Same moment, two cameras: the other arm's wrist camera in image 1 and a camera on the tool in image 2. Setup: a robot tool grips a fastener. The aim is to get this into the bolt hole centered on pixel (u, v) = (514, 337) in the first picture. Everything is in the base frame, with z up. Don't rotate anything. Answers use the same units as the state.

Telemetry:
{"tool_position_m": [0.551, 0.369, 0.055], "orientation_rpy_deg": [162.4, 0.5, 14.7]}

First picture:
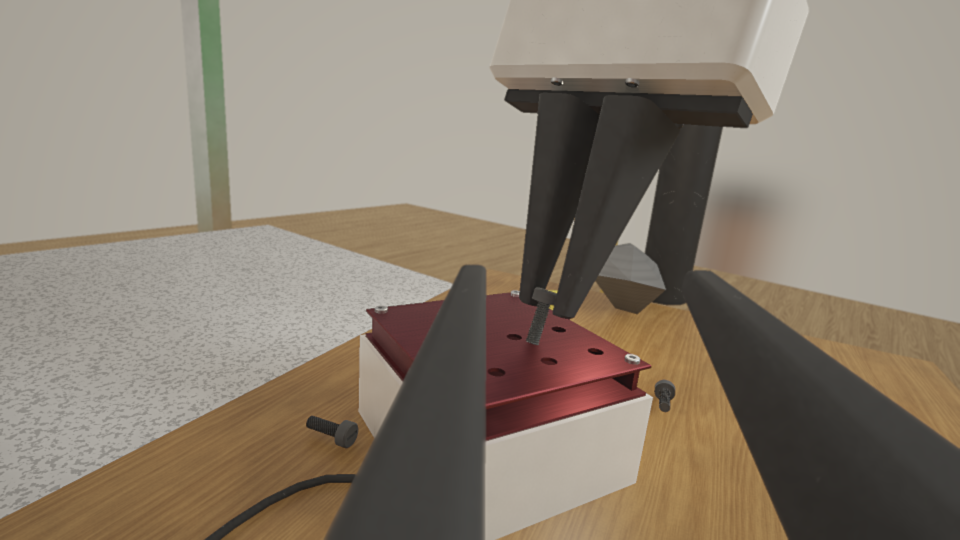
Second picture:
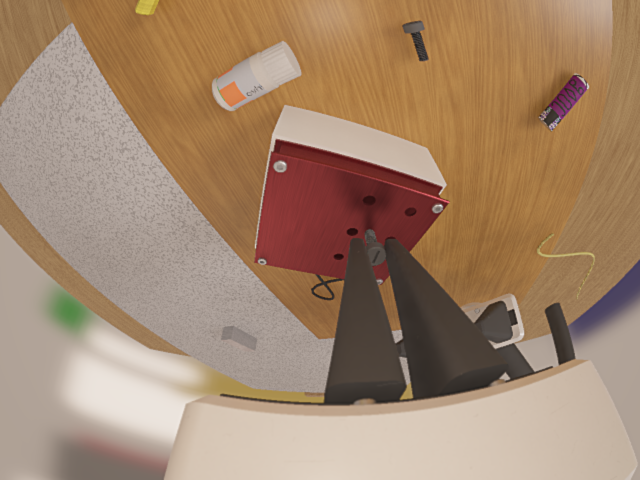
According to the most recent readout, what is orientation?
[162.4, 0.5, 14.7]

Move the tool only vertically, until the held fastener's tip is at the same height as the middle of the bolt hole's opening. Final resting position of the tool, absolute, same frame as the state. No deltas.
[0.551, 0.369, 0.054]
